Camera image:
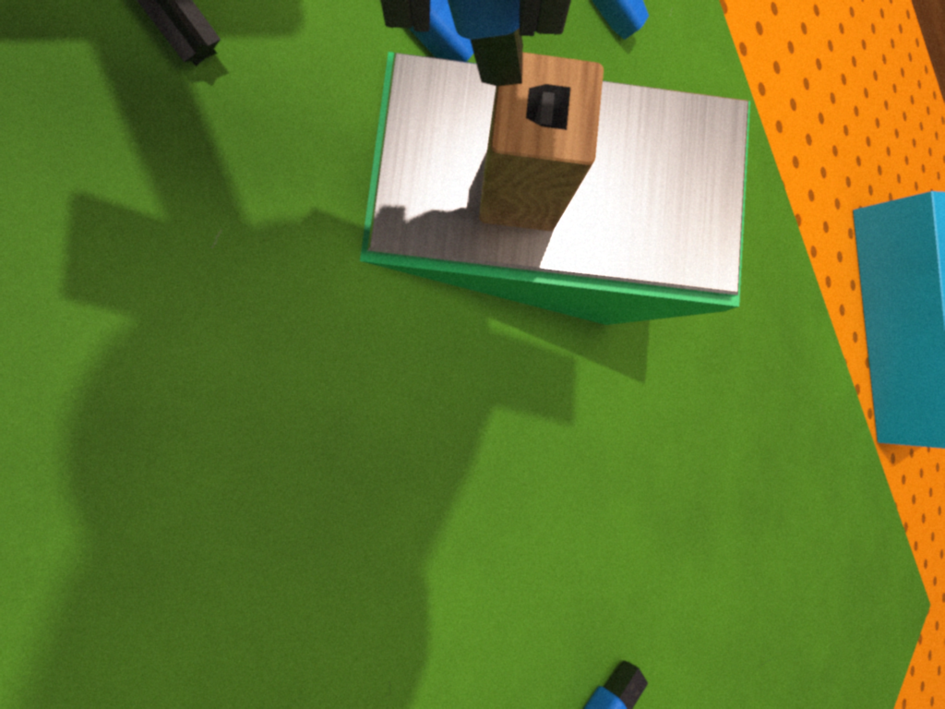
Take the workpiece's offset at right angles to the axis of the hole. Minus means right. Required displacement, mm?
-10 mm

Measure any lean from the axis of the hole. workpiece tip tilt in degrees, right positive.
15

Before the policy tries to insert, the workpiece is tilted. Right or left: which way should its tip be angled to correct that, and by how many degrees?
Left, 15 degrees

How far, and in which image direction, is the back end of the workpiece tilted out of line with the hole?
15° to the left

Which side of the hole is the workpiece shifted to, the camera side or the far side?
The far side, 1 mm.

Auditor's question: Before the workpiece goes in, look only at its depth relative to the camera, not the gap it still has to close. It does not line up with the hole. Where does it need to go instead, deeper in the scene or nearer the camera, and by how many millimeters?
Nearer the camera, 1 mm

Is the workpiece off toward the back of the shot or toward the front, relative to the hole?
Toward the back

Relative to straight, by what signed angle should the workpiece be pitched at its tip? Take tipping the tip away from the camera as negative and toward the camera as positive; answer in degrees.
-3°

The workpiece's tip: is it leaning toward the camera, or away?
toward

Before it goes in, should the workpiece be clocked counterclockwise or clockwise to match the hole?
clockwise

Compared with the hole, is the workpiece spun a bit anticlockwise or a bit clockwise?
anticlockwise

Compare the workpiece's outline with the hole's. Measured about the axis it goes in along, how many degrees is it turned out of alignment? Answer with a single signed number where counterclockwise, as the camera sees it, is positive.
+5 degrees
